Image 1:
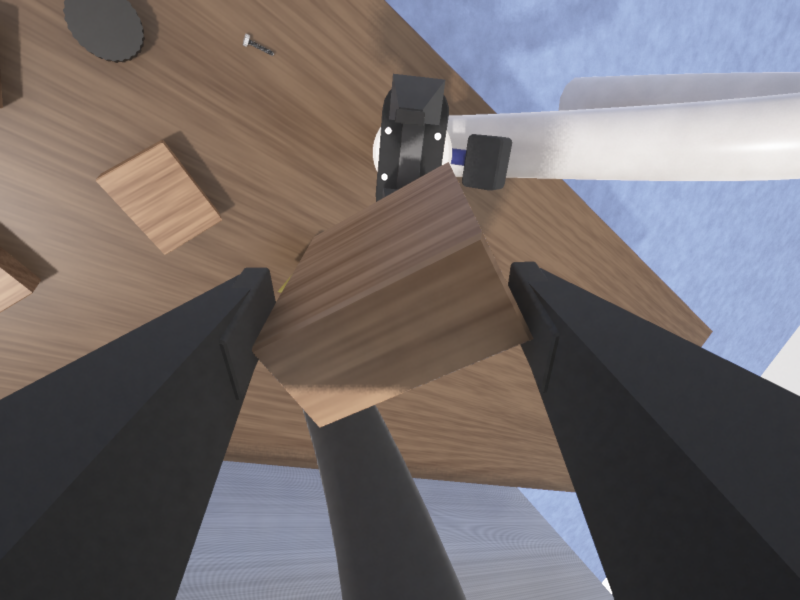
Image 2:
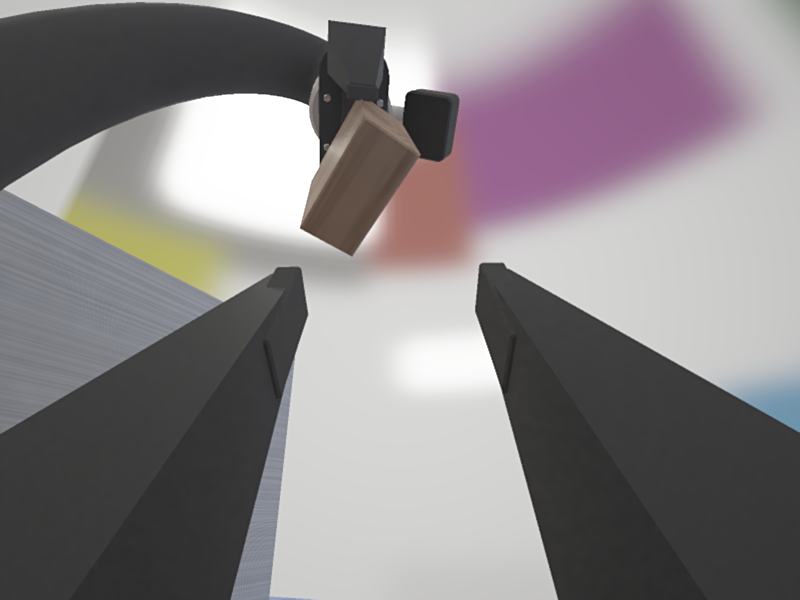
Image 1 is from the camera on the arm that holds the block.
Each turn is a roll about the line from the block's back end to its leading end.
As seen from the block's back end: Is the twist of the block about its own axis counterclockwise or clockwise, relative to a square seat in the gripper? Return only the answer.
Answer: counterclockwise
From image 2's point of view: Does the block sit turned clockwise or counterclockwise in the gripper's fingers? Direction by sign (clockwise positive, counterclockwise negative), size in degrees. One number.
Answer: 28
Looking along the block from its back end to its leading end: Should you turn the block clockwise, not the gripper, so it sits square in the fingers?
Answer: yes
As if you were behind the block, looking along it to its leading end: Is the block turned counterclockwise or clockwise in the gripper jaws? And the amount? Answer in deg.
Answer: counterclockwise, 28°
